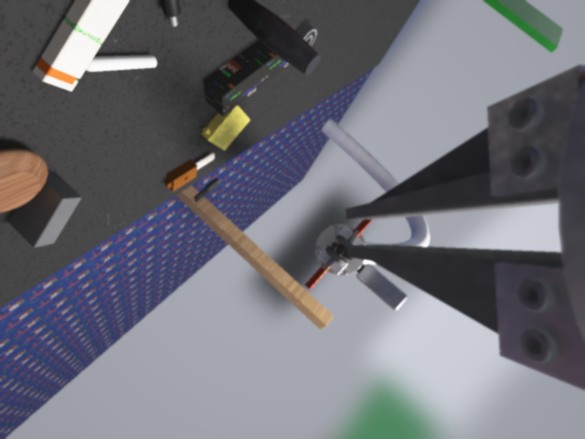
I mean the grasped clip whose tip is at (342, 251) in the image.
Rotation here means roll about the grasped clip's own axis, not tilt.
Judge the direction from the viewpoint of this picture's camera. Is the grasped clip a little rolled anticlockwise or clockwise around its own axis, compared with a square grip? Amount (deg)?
anticlockwise, 15°

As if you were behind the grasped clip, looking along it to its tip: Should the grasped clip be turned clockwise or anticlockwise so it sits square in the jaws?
anticlockwise

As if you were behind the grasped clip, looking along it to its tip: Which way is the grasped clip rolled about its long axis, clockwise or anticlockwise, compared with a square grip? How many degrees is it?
clockwise, 15°

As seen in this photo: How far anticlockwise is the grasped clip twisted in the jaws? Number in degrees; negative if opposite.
15
